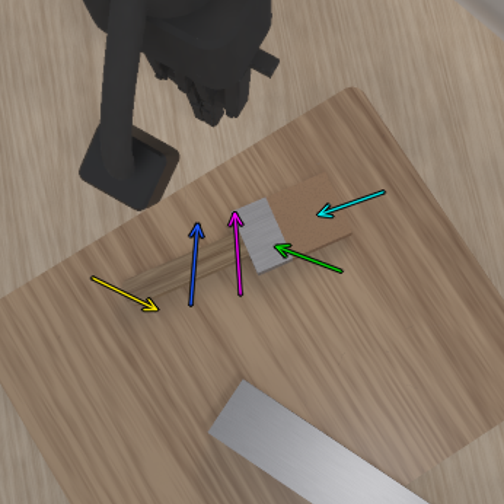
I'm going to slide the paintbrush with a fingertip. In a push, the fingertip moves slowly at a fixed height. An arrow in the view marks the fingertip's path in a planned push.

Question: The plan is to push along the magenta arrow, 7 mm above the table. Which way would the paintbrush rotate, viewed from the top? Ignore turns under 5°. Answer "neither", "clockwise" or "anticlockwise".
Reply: clockwise
